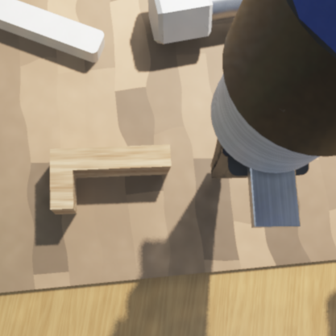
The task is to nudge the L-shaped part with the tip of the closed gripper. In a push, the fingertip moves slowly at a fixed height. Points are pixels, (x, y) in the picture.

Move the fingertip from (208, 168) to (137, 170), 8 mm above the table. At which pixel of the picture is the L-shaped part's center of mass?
(99, 169)

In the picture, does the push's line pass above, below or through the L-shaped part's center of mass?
Through it

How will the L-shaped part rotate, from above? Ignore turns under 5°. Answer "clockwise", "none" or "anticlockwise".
none
